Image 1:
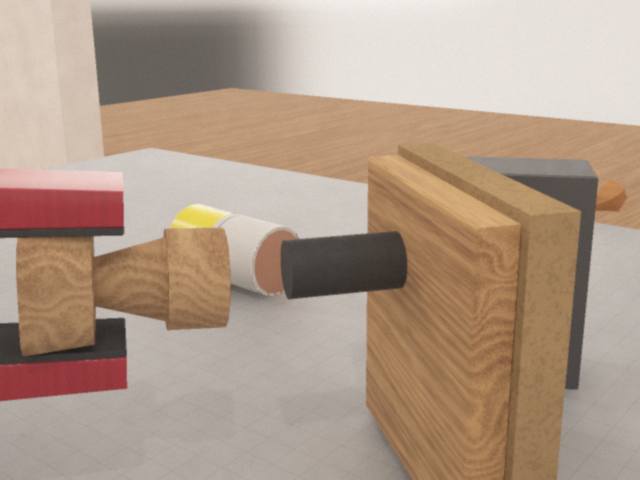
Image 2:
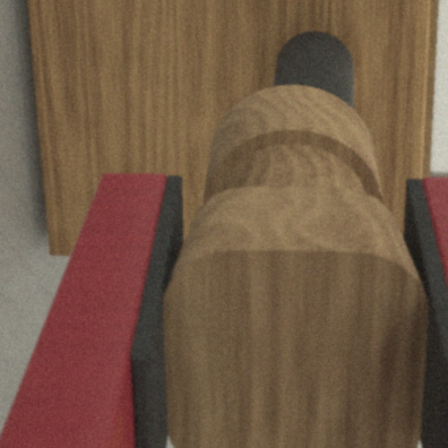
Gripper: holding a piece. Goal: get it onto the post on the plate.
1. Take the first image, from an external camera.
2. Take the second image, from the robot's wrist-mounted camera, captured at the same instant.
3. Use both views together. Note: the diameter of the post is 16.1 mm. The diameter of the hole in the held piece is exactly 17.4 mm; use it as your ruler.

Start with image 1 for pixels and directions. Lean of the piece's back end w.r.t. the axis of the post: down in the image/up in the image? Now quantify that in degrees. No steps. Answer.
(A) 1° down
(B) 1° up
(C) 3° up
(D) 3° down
C
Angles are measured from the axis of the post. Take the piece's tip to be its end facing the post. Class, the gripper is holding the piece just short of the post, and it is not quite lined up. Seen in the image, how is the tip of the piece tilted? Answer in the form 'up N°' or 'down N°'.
down 3°
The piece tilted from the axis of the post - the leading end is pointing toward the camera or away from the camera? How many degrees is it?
away, 1°
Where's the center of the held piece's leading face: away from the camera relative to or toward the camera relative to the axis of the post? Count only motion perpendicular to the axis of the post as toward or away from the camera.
away
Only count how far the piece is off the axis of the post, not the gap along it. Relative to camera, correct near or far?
Near
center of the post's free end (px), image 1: (286, 269)
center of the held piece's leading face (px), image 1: (223, 277)
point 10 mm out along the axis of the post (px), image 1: (249, 273)
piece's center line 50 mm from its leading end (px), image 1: (28, 283)
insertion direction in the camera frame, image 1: [0.97, -0.08, 0.23]
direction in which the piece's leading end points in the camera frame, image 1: [0.97, -0.02, 0.25]
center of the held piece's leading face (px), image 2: (291, 158)
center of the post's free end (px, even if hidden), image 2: (309, 138)
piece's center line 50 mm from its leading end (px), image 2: (294, 368)
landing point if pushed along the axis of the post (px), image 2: (296, 113)
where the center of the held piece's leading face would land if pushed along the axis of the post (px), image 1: (282, 271)
